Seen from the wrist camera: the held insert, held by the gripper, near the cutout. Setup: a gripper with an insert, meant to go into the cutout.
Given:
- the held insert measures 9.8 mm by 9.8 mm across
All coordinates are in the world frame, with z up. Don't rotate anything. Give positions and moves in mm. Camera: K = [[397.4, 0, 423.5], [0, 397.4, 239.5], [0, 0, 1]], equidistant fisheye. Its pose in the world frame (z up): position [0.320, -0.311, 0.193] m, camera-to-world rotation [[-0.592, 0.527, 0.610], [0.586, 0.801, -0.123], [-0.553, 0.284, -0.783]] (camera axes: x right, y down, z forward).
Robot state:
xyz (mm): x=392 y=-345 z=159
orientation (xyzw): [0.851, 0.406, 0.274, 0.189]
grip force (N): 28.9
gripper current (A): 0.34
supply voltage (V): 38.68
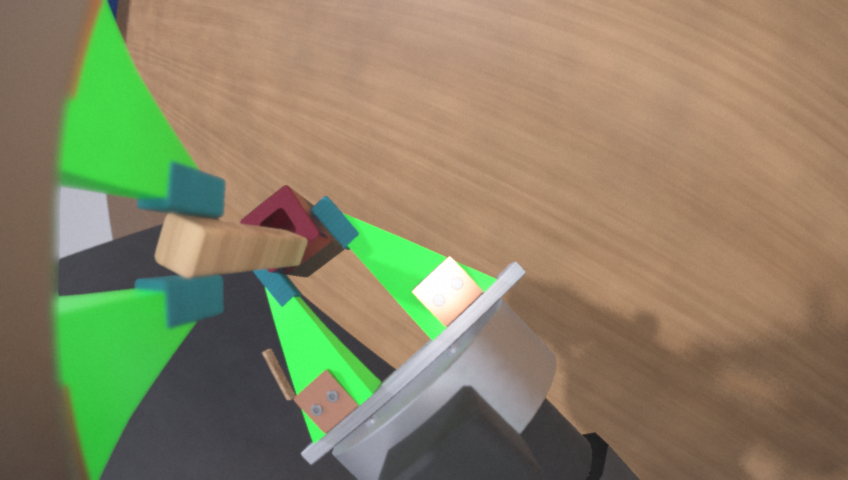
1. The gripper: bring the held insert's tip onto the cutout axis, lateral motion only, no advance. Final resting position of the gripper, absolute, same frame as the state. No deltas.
x=393 y=-354 z=159
